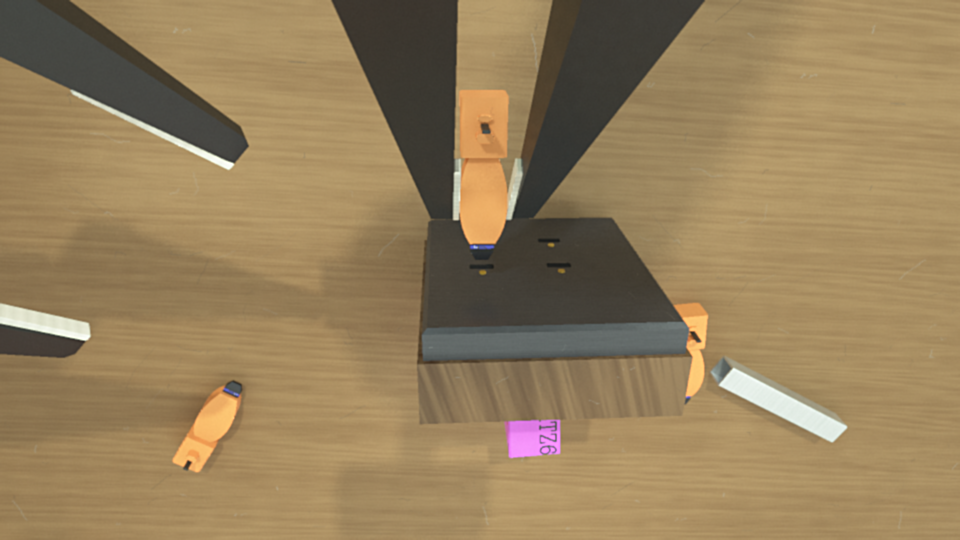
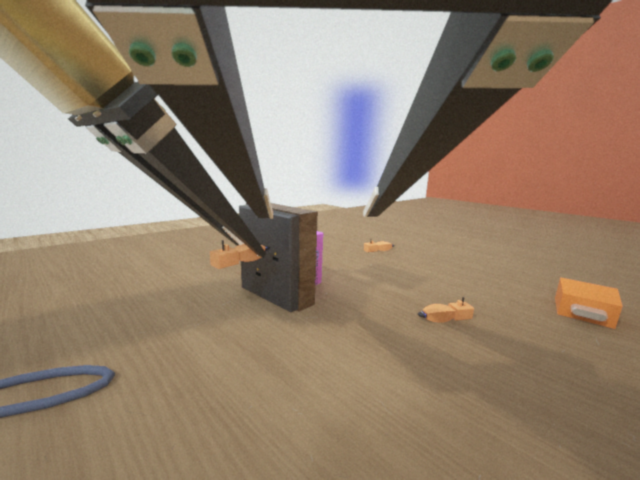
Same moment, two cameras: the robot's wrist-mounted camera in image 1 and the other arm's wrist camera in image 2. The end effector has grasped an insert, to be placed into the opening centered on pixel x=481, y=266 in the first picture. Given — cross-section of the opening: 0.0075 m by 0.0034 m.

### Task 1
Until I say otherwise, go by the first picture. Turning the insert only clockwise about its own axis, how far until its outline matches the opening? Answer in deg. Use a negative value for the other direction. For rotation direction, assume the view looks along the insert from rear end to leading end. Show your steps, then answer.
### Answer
Across its leading end, its midline runs from [475, 259] to [488, 258]
Matched to the opening, that would run from [475, 259] to [488, 258]
So it's rolled about 0°
So: 0

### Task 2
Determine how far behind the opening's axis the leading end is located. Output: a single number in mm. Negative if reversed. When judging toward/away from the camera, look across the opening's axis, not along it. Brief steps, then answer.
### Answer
The first picture: leading end at [481, 259], opening at [481, 266]
The second picture: leading end at [268, 247], opening at [275, 259]
Let g be the gap along the axis, d the offset away from the first picture's camera, and s the offset to the right in the first picture
s ≈ 0.0 mm
In the first picture it looks 2.2 mm out along the axis: 0.91 g + 0.43 d = 2.2
In the second picture it looks -10.3 mm across the axis (down is positive): 0.89 d - 0.46 s = -10.3
Solving: g = 7.9 mm, d = -11.6 mm
So: -11.6

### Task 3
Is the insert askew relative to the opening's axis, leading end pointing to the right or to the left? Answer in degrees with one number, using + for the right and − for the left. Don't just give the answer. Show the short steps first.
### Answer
Leading end at [481, 259]
30 mm back along its center line: [482, 156]
If it were straight, that would be at [482, 156]
The difference has a component of 0.4 px to the right
At about 3.77 px/mm, that's 0.4 / 3.77 = 0.1 mm
Its rear end leans asin(0.1 / 30) = 0° that way
So: 0

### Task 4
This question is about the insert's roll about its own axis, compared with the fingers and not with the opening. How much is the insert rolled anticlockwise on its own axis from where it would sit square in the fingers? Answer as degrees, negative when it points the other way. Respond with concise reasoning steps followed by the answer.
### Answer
Across its leading end, its midline runs from [475, 259] to [488, 258]
Square in the fingers, that would run from [475, 259] to [488, 258]
So it's rolled about 0°
So: 0
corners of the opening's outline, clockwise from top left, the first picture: [469, 264], [493, 264], [494, 268], [469, 269]
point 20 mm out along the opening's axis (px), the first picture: [482, 205]
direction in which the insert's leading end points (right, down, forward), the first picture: [-0.01, 0.90, 0.43]
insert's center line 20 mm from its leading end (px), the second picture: [247, 252]
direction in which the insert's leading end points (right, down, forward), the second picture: [0.68, -0.17, 0.71]
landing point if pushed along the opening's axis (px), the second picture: [276, 245]
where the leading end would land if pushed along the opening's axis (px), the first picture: [481, 283]

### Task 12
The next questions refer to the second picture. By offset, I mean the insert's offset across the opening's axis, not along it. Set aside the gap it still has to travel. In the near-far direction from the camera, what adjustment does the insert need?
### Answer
Move it farther from the camera.

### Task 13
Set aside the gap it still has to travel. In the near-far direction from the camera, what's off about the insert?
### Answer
It's too near the camera.

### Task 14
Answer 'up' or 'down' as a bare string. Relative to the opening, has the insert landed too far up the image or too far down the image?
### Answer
up

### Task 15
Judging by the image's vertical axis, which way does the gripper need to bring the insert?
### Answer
Down
